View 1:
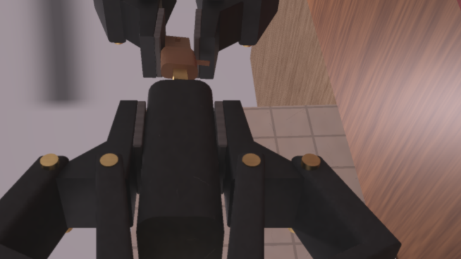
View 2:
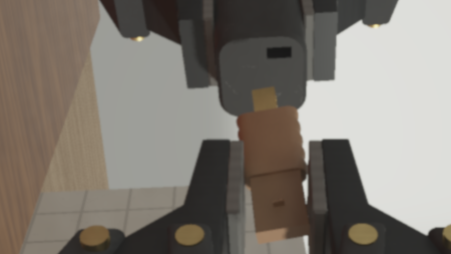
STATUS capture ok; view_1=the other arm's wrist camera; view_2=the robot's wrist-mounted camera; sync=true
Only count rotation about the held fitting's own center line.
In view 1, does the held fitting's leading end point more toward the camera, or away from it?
Toward
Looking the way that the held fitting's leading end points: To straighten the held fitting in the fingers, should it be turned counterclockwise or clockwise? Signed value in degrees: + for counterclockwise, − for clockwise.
-7
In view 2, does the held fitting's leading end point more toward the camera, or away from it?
Away
